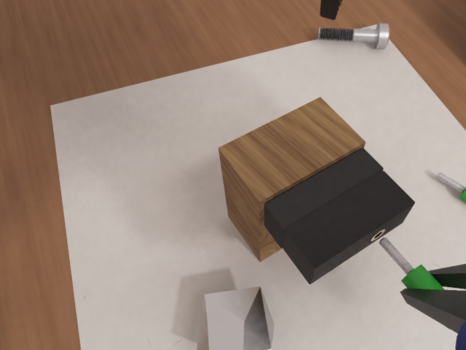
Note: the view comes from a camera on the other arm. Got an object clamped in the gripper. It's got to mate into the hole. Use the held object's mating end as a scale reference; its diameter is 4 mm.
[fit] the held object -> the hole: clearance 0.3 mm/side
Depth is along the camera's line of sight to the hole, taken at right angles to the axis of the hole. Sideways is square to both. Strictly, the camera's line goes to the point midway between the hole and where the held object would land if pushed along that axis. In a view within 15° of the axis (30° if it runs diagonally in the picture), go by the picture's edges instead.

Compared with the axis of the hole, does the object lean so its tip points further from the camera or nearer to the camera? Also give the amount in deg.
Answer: 0 deg
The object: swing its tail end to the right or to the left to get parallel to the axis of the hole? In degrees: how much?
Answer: 0 deg
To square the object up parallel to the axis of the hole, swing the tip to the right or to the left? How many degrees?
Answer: 0 deg
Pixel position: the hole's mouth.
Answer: [378, 235]
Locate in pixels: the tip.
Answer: [381, 239]
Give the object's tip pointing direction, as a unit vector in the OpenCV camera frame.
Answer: [-0.55, -0.70, 0.45]
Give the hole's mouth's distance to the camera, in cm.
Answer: 18.6 cm
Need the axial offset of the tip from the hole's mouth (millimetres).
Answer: 2.5
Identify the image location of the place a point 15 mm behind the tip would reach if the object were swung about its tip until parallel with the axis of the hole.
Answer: [406, 267]
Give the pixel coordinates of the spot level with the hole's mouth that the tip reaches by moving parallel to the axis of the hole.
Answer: [377, 235]
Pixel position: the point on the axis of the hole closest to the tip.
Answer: [382, 239]
